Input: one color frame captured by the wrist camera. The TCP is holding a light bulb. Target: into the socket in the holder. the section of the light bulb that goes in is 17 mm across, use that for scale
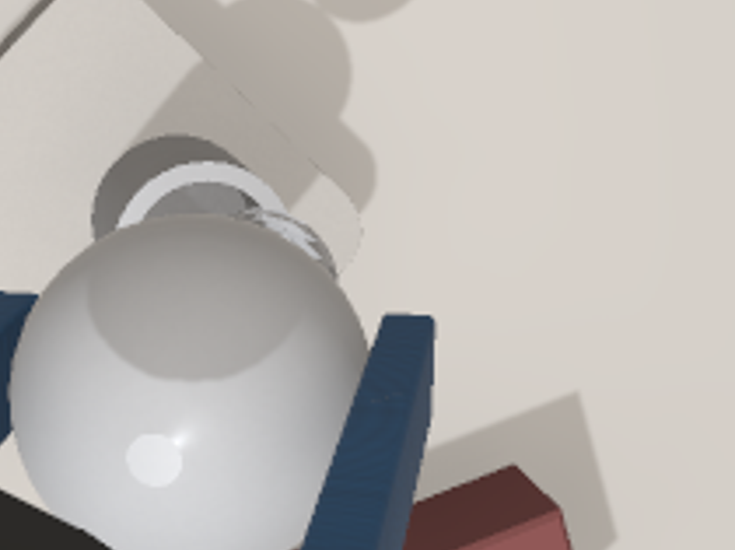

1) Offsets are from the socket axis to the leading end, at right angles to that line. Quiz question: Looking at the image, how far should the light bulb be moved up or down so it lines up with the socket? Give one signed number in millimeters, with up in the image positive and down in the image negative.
-1.9 mm
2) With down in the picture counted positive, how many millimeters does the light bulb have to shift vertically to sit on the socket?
1.9 mm
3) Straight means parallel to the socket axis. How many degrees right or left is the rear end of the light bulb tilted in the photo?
22° left.
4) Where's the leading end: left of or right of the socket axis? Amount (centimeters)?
0.20 cm right
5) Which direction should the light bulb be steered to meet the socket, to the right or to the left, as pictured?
It should be steered to the left.
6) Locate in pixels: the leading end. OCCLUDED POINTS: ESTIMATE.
[263, 282]
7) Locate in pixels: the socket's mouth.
[205, 253]
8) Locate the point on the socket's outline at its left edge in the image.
[132, 257]
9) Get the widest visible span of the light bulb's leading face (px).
143
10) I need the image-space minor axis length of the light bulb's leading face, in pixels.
135
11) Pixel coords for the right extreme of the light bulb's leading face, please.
[334, 285]
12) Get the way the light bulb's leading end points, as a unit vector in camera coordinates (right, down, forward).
[0.09, -0.29, 0.95]
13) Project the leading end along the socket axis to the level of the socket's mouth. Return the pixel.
[221, 236]
